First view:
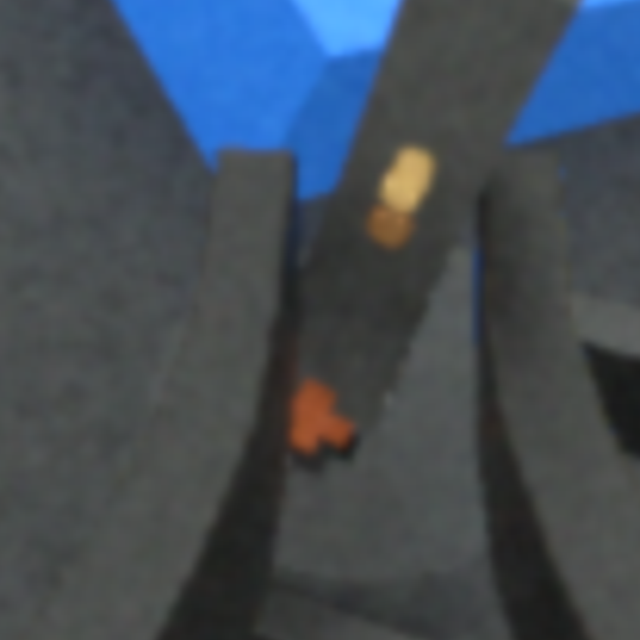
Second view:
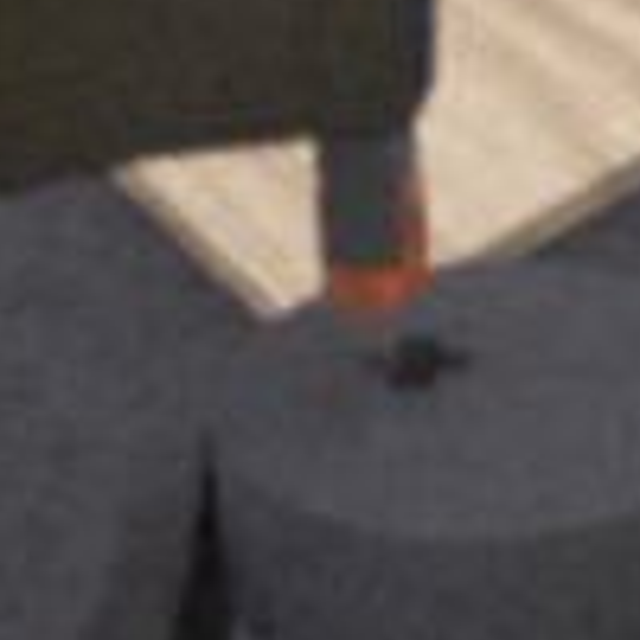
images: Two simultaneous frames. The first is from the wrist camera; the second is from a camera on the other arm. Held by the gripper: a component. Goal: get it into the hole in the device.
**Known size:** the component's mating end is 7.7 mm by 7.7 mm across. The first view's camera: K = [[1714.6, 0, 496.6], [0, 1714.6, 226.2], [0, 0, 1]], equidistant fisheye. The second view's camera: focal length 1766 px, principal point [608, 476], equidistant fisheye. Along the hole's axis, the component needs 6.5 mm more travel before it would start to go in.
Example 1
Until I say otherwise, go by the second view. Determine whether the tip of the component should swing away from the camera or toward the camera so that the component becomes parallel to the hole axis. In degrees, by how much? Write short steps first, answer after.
If it were straight, the component would be seen about 64° from end-on
It's seen about 52° from end-on
Its rear end leans 64 - 52 = 12° toward the camera, so its tip points away from the camera
So: toward, 12°
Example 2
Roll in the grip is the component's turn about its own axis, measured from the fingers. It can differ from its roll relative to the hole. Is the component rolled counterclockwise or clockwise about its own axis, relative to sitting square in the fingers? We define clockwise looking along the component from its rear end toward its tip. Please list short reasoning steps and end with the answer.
Across its tip, its midline runs from [324, 284] to [427, 287]
Square in the fingers, that would run from [325, 294] to [426, 276]
So it's rolled about 19° clockwise
So: clockwise
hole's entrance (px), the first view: [316, 436]
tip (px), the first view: [311, 416]
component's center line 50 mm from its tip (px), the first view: [472, 39]
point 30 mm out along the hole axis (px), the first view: [329, 226]
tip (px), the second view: [376, 285]
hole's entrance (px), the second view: [414, 361]
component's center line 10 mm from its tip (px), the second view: [368, 172]
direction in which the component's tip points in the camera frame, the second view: [-0.03, 0.72, 0.69]
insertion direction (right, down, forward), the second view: [-0.01, 0.85, 0.53]
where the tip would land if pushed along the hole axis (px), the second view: [380, 363]
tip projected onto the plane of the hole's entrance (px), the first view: [308, 457]
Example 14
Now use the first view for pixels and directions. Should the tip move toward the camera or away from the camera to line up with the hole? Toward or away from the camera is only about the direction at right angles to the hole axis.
away
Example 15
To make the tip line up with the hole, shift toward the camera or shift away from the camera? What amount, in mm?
away, 2.5 mm
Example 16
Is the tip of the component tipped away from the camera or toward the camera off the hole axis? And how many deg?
away, 2°
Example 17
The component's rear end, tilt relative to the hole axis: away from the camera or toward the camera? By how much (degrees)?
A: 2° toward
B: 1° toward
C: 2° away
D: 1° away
A
